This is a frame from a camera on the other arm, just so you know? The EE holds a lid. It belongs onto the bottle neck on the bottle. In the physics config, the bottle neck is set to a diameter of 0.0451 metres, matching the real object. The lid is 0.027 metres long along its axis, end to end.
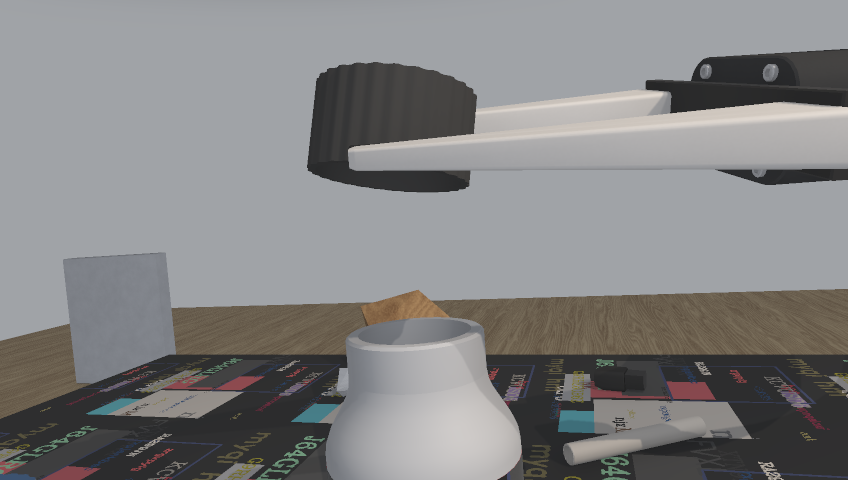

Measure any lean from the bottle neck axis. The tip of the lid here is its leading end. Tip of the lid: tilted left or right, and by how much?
Left by 9.9°
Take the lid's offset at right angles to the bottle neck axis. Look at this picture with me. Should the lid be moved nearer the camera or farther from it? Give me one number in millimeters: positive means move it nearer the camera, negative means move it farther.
-4.2 mm
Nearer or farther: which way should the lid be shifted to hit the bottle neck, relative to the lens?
Farther
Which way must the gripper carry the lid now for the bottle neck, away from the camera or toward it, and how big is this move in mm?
Away from the camera, 4.2 mm.
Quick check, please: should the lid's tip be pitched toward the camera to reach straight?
No
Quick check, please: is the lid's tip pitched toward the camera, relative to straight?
Yes
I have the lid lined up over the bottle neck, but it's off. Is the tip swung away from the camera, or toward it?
Toward the camera.
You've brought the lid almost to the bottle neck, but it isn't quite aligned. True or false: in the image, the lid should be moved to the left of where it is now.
False
